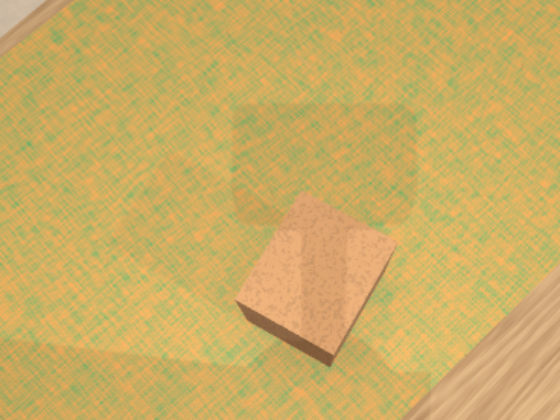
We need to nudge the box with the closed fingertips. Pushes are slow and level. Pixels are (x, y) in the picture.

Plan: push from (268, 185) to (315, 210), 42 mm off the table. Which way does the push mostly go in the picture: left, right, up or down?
right

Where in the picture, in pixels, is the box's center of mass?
(316, 284)

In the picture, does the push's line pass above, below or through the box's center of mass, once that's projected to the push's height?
Above it

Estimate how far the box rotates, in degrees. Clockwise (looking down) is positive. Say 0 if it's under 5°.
19
